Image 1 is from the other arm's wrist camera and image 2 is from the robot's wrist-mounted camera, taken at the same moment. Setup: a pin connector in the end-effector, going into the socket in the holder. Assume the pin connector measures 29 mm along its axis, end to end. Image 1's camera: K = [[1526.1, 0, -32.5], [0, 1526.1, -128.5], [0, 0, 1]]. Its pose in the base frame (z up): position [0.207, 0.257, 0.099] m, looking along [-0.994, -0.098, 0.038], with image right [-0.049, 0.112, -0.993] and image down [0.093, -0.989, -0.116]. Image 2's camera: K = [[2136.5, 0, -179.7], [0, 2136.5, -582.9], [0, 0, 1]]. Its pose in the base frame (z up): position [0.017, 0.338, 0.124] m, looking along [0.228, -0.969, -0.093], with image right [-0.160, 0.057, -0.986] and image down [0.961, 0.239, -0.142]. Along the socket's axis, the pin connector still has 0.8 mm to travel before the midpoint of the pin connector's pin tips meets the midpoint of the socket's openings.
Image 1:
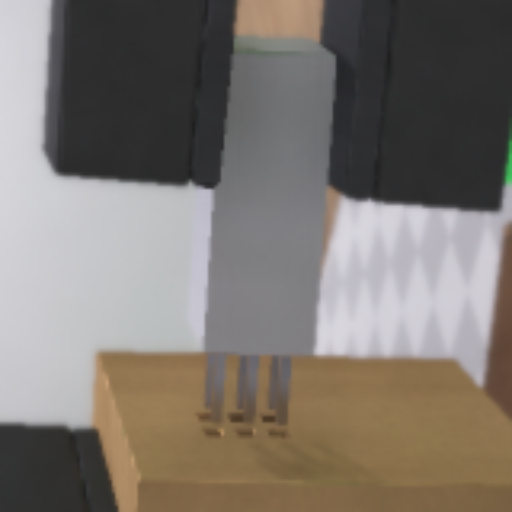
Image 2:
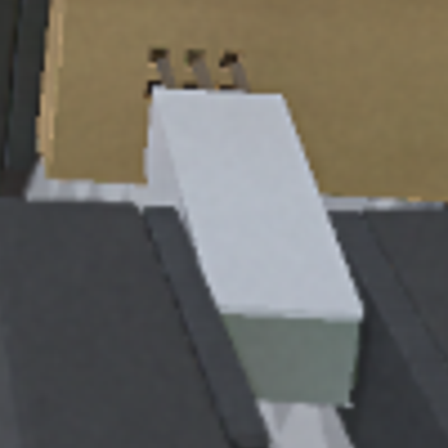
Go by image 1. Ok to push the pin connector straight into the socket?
Yes. It's lined up and straight, so slide it straight in.
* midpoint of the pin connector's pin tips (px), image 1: (244, 414)
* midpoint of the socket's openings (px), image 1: (242, 424)
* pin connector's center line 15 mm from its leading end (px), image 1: (257, 227)
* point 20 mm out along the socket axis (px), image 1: (258, 174)
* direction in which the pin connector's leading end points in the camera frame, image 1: [-0.05, 0.99, 0.10]
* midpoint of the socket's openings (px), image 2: (193, 76)
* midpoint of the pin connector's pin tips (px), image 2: (197, 82)
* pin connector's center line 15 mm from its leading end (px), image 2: (236, 209)
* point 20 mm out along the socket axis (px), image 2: (246, 248)
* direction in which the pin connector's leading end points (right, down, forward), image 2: [0.01, -0.23, 0.97]
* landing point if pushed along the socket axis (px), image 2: (195, 76)
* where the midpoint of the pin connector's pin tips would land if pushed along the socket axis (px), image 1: (244, 424)
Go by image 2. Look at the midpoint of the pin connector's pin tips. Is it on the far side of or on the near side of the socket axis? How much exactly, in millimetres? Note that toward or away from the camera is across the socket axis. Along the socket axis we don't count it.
0 mm
